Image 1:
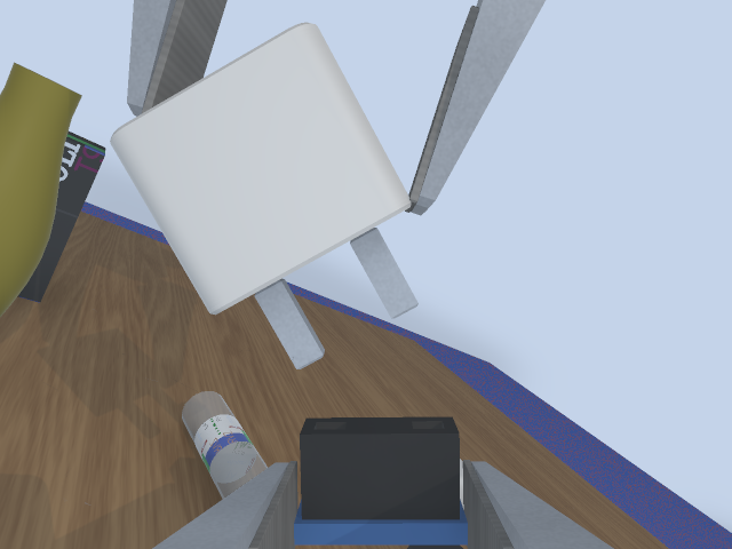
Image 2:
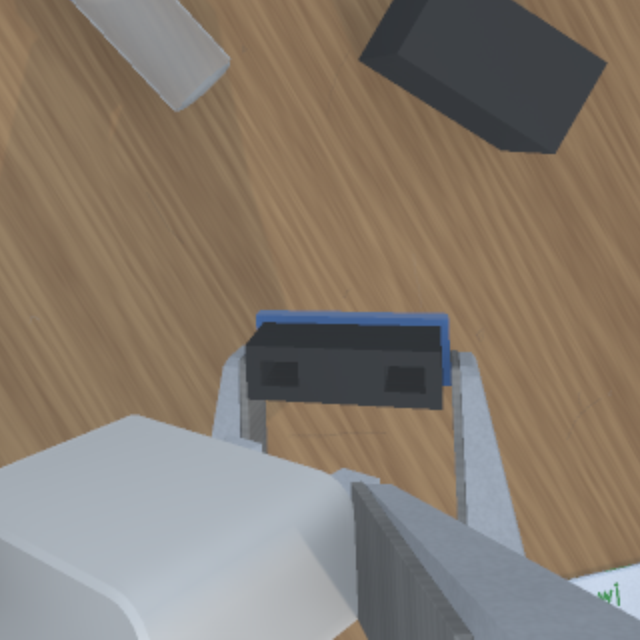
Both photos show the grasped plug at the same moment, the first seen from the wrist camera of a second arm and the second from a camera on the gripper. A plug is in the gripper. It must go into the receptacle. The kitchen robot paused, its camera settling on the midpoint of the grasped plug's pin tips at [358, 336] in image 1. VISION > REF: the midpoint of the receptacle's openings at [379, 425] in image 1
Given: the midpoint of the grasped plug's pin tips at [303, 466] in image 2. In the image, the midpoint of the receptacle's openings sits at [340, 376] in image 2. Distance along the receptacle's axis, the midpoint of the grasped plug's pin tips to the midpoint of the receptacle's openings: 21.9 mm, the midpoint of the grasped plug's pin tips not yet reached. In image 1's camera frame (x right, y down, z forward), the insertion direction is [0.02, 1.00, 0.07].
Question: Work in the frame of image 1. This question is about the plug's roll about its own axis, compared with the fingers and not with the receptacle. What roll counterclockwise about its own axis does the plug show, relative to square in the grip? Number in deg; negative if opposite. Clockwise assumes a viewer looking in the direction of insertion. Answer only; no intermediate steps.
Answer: 3
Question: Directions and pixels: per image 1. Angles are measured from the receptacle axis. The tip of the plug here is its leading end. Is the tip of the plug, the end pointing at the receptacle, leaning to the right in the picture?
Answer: Yes
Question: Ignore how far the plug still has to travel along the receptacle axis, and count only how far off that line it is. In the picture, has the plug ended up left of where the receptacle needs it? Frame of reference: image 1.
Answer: Yes
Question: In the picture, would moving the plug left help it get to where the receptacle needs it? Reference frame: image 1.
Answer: No
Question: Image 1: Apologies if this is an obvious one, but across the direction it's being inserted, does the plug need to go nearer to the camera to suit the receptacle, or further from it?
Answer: further
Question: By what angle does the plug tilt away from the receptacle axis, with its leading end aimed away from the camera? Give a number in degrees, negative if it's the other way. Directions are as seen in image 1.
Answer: 1
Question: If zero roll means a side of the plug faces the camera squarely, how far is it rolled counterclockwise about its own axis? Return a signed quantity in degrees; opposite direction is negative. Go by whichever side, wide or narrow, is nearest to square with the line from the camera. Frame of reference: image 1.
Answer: -7
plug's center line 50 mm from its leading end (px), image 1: [236, 119]
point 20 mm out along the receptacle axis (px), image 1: [377, 337]
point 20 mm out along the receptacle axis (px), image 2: [327, 412]
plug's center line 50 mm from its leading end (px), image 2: [61, 600]
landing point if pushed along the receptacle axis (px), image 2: [320, 420]
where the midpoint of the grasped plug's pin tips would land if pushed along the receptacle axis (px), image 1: [360, 439]
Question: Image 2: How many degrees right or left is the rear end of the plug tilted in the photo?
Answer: 25° left.
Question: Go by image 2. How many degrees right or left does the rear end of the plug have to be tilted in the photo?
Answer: 25° right.
